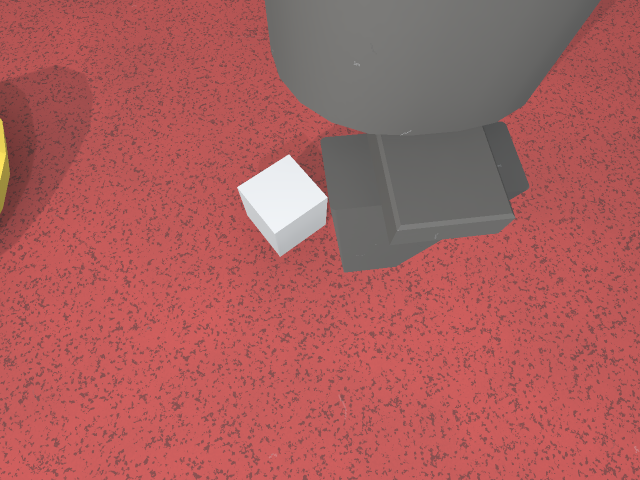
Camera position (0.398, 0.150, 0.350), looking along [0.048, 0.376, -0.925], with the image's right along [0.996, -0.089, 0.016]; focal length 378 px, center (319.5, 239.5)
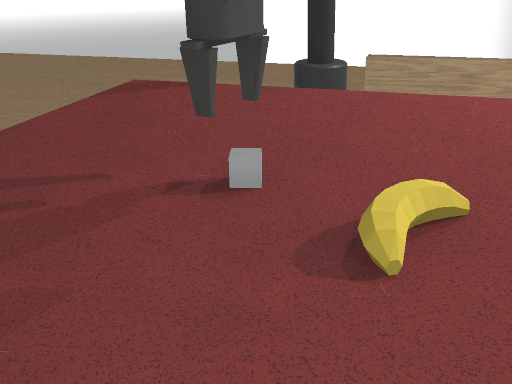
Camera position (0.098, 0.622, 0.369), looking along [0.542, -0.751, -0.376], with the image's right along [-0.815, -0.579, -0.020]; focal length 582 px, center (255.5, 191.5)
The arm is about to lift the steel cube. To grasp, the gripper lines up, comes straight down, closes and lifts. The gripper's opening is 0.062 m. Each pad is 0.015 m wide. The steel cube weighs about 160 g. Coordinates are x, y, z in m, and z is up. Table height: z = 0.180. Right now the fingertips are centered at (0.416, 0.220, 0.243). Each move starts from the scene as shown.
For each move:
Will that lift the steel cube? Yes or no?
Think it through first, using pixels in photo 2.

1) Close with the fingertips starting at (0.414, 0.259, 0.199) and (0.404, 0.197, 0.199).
Open fingertips: (206, 166) and (255, 150)
Their height above the table: 0.019 m
Way in: clear.
The fingers overlap it by 0.009 m from their tips.
They meet a corner or a slope.
That's too steep for friction to hold.
Answer: No

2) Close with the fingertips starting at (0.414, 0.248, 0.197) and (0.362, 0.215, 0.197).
Open fingertips: (213, 165) and (283, 165)
Their height above the table: 0.017 m
Way in: clear.
The fingers overlap it by 0.011 m from their tips.
Width at the pads: 0.027 m
Once gripped, the pads press on it head-on.
Weight: about 160 g
Center of mass: (245, 167), 0.002 m horizontally from the middle of where it's gripped
The pads can hold that.
Answer: Yes

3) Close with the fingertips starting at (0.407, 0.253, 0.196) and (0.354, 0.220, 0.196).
Open fingertips: (216, 169) and (287, 169)
Their height above the table: 0.016 m
Way in: clear.
The fingers overlap it by 0.012 m from their tips.
Width at the pads: 0.027 m
Once gripped, the pads press on it head-on.
Weight: about 160 g
Center of mass: (245, 167), 0.010 m horizontally from the middle of where it's gripped
The pads can hold that.
Answer: Yes
